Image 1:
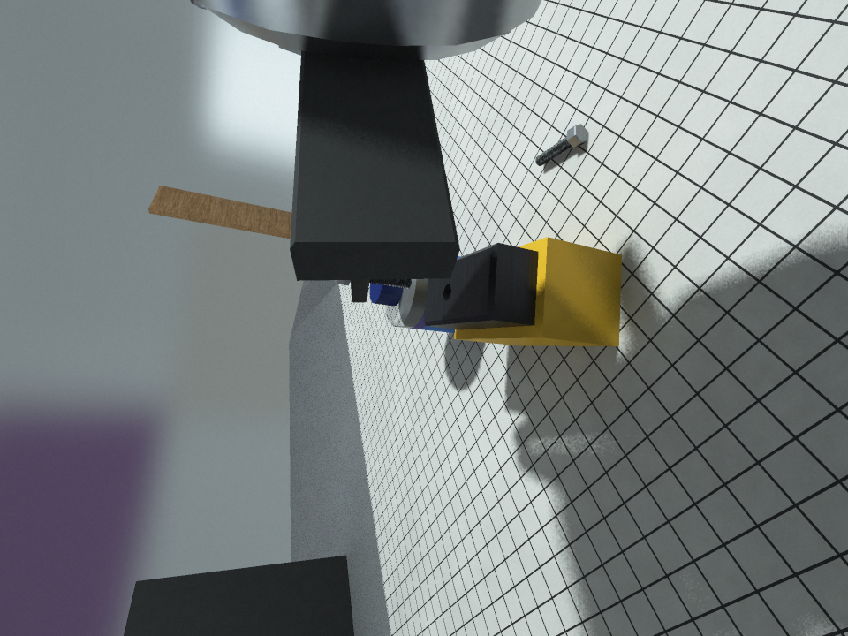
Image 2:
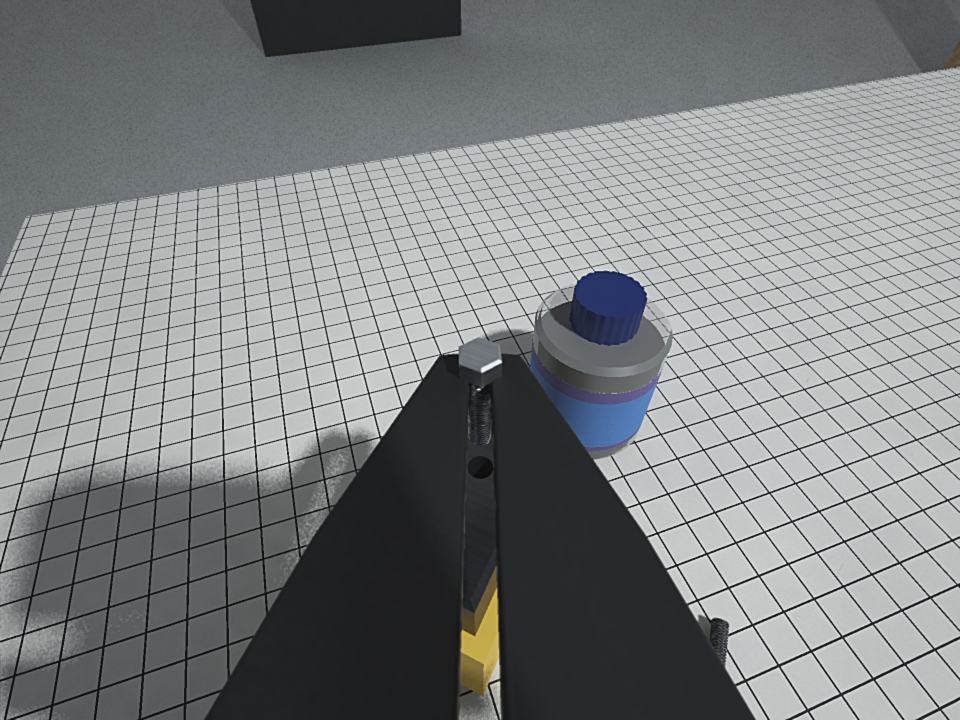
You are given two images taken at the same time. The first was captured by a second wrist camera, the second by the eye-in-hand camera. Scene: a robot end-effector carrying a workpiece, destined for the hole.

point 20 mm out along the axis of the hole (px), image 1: (400, 285)
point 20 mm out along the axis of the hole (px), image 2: (480, 420)
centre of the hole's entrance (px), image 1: (447, 292)
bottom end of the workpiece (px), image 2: (479, 436)
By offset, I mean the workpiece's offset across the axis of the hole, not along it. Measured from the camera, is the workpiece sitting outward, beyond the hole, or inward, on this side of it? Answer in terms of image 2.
Inward
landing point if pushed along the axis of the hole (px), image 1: (450, 288)
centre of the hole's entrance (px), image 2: (480, 467)
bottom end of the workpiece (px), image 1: (409, 282)
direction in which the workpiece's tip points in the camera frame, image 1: [0.91, 0.11, 0.41]
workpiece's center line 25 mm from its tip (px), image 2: (479, 361)
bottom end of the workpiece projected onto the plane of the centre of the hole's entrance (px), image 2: (479, 477)
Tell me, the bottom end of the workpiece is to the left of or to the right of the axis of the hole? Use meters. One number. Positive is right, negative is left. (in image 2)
-0.0001
